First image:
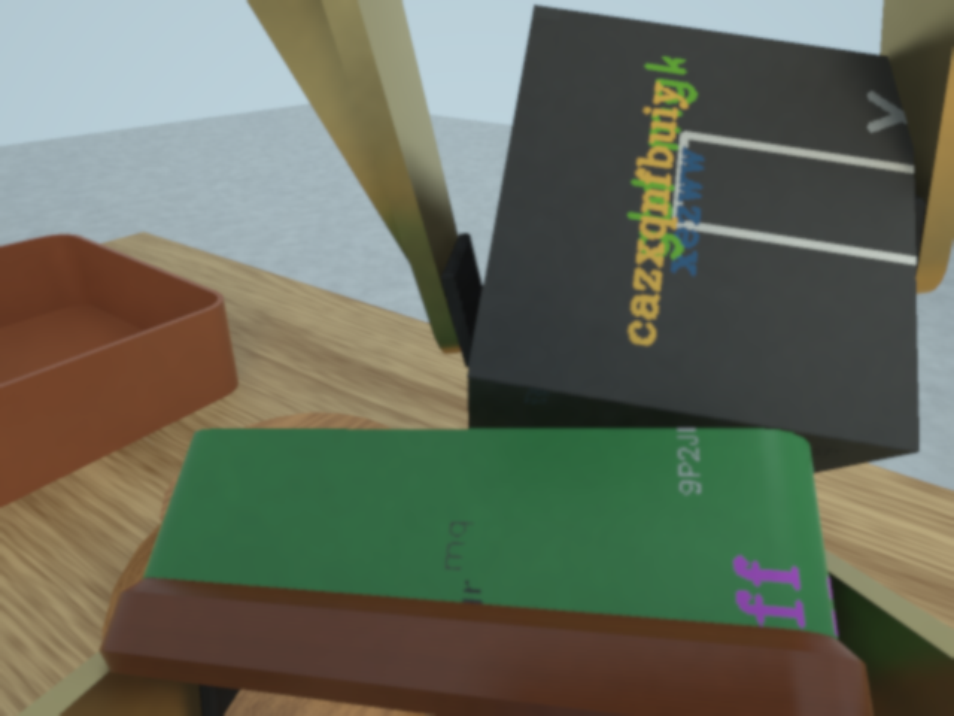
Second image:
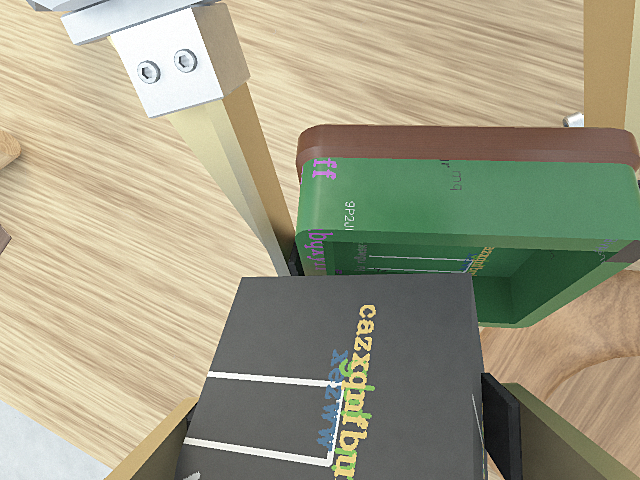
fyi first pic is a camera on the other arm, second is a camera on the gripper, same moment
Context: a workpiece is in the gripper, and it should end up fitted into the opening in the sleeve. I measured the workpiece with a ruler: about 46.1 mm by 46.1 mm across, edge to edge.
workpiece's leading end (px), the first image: (634, 447)
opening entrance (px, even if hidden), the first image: (518, 522)
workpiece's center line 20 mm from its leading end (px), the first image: (648, 310)
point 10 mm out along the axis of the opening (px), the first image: (524, 454)
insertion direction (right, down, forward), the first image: [-0.11, 0.87, -0.48]
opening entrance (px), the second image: (438, 291)
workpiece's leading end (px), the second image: (373, 328)
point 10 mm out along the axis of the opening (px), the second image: (440, 332)
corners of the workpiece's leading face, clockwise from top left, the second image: (241, 276), (471, 272), (485, 373), (315, 362)
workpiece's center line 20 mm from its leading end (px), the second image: (361, 418)
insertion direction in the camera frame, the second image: [0.07, -0.91, 0.41]
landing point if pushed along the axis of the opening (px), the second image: (374, 285)
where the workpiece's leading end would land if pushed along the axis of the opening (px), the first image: (634, 523)

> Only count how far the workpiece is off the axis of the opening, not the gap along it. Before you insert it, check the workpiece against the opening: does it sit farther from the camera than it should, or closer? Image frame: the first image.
Closer

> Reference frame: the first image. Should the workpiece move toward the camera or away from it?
away

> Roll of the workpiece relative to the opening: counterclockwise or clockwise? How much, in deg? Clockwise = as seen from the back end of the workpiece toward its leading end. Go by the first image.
17.5 degrees counterclockwise

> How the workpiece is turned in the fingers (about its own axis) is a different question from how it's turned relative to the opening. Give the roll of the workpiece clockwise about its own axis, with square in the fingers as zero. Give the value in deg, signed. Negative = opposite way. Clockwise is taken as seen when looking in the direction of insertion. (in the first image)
-15.4

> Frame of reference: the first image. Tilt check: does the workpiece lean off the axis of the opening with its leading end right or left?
left

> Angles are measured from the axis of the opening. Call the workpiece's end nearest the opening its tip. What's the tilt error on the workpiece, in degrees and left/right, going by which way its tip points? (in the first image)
4.8° left

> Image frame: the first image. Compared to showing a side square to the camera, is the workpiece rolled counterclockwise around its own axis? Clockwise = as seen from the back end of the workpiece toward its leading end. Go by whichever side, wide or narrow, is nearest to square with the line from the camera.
yes

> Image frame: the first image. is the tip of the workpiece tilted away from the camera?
yes

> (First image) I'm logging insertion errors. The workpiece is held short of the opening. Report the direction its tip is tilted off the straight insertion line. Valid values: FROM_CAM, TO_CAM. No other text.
FROM_CAM

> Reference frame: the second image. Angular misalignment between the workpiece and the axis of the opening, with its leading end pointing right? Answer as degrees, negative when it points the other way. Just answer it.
5.1

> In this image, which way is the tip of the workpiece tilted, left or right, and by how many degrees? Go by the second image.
Right, 5.1 degrees
